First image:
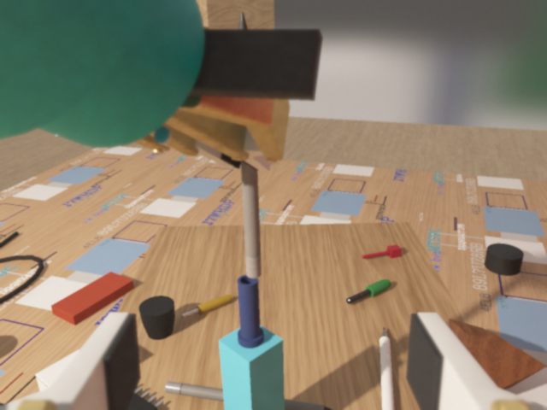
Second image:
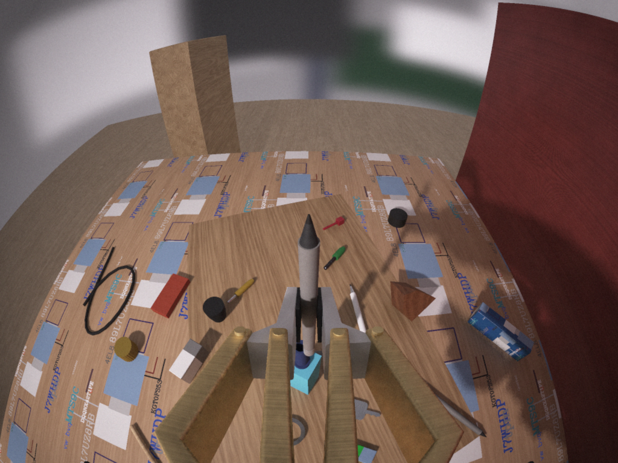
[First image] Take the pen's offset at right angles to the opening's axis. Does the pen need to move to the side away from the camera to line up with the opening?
Yes

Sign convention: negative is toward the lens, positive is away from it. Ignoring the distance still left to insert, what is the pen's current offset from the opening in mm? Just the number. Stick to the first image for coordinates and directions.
-9.4

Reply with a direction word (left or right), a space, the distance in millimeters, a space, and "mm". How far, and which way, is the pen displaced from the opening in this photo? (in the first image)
right 3.8 mm

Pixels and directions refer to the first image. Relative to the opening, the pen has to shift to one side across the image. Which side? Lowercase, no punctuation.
left

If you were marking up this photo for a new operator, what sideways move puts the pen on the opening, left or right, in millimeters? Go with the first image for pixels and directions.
Left, 3.8 mm
